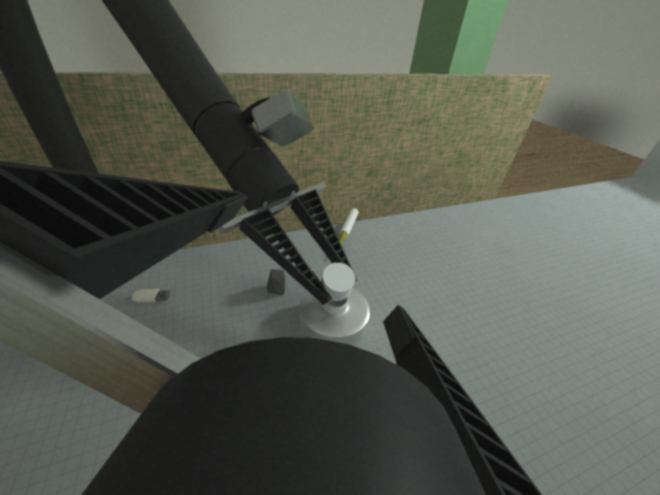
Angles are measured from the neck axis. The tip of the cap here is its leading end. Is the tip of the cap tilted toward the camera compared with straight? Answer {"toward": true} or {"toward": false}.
{"toward": false}
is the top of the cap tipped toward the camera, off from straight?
yes
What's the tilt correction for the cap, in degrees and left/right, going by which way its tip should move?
7° right
